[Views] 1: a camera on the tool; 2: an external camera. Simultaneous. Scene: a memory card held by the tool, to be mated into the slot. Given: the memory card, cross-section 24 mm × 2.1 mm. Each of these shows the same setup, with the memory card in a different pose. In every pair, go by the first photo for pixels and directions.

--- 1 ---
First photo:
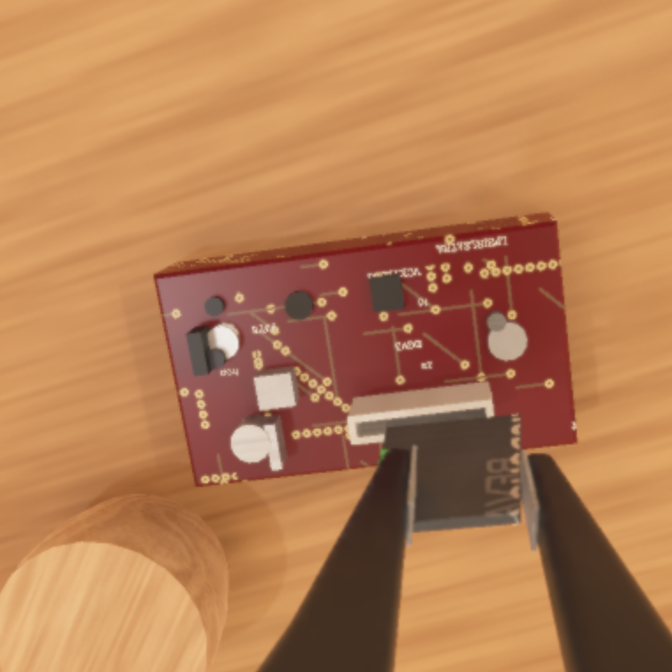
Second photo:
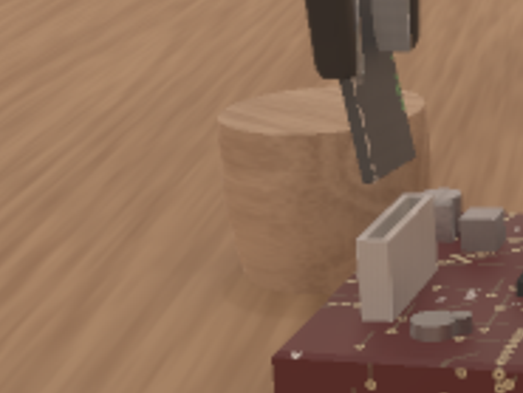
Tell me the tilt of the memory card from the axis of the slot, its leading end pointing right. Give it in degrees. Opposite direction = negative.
+3

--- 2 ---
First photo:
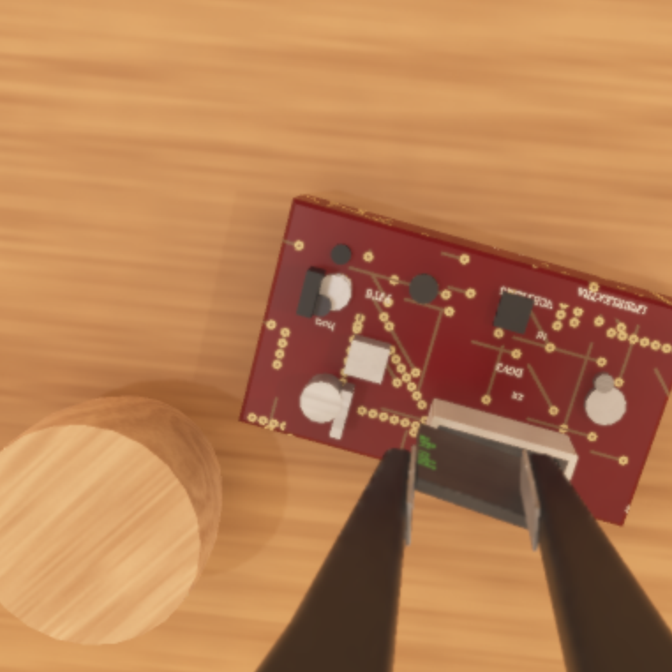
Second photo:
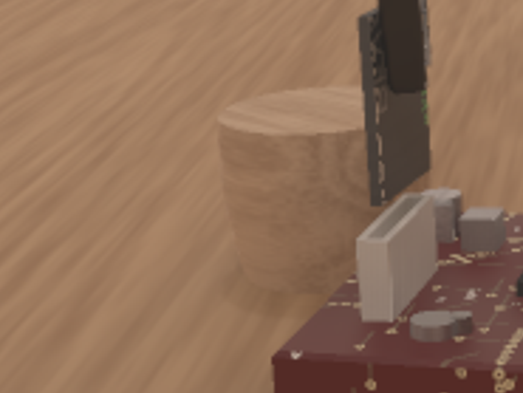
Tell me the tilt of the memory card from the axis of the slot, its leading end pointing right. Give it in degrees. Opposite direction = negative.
0

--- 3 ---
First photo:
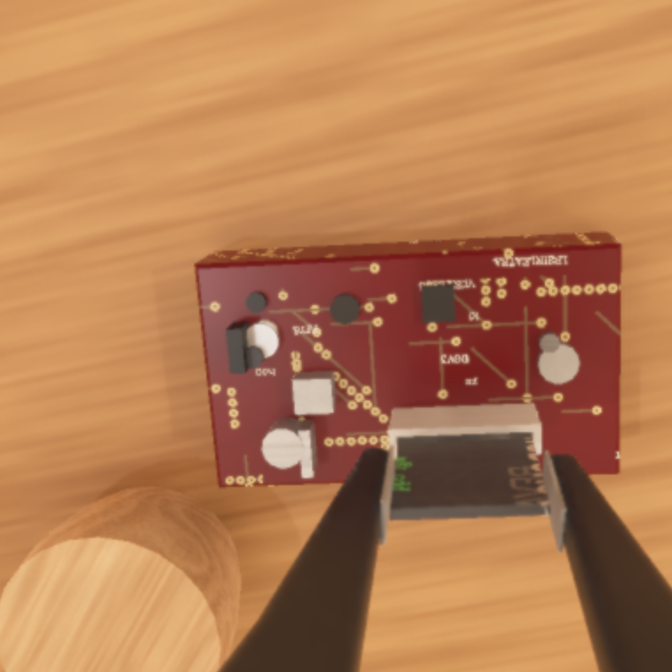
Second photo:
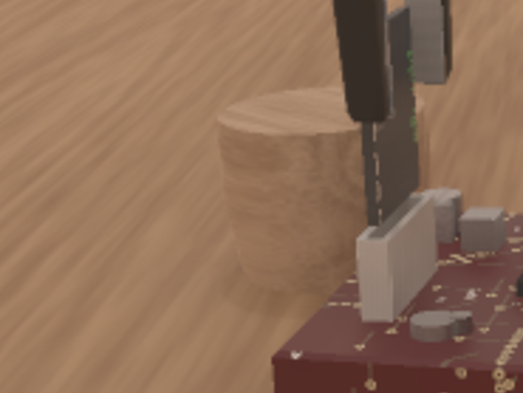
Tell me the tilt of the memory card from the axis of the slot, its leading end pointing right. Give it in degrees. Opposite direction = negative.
0

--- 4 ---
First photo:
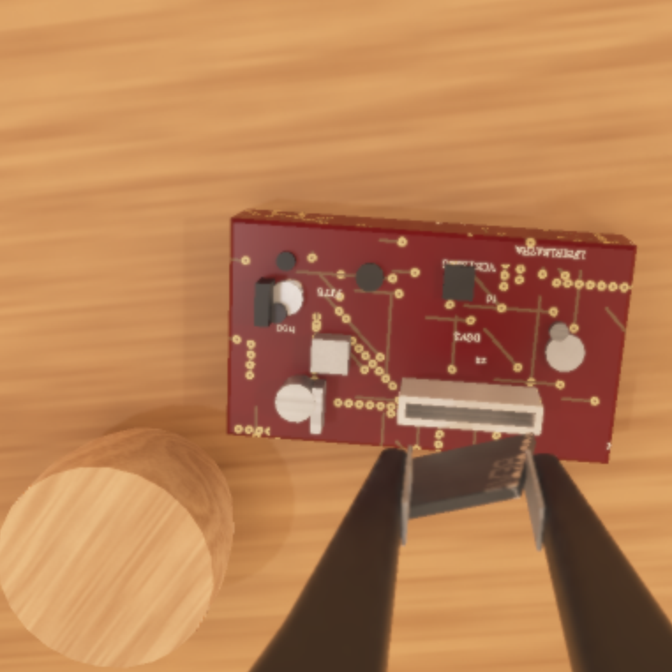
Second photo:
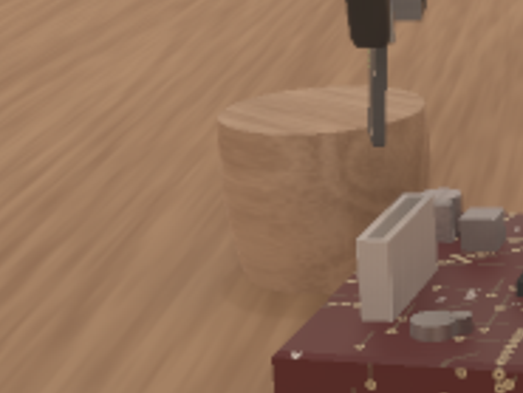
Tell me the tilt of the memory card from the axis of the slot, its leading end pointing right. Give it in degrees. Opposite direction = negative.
+9

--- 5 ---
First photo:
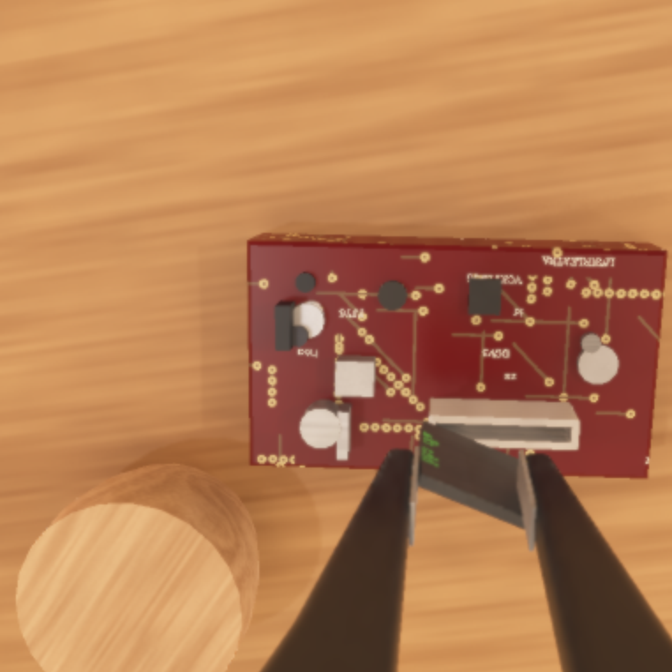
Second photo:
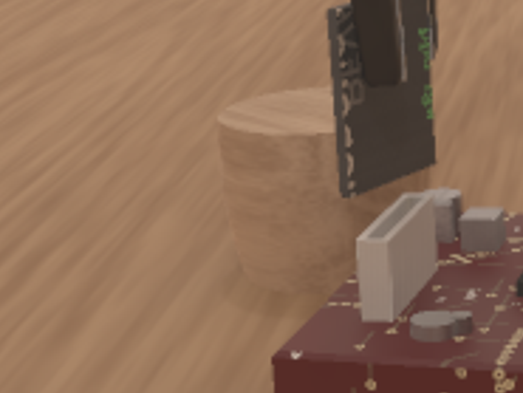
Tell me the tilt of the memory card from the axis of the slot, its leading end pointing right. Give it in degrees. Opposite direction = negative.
0
